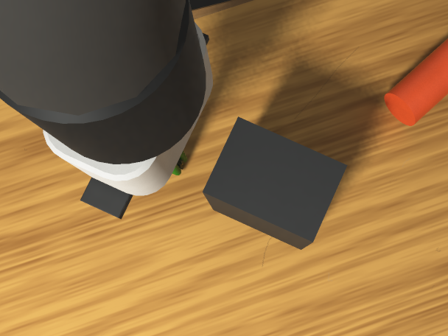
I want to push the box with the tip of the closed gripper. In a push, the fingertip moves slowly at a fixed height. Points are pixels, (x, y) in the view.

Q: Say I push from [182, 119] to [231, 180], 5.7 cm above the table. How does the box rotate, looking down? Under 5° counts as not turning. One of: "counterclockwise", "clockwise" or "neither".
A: counterclockwise

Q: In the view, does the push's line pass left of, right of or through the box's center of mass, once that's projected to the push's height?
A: Left of it

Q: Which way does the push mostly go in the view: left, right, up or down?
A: down
